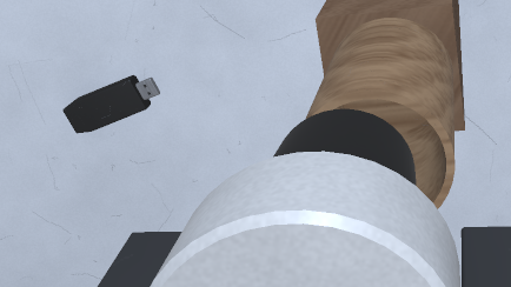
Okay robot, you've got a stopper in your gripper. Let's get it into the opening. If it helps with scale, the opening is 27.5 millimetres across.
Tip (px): (345, 173)
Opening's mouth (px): (373, 166)
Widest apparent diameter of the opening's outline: 145 px
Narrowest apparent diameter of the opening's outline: 130 px
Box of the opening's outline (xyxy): [300, 99, 446, 229]
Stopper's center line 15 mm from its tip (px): (332, 225)
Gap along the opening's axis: 11 mm
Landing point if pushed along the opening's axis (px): (353, 142)

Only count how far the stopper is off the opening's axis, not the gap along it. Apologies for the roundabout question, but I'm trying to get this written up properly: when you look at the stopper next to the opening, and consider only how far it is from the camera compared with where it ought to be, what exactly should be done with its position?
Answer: Move it farther from the camera

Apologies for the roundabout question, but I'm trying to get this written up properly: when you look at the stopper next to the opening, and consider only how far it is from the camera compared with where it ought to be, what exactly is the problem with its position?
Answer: It's too close to the camera

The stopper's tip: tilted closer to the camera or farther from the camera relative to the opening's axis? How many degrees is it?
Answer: 1° farther
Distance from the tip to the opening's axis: 6 mm
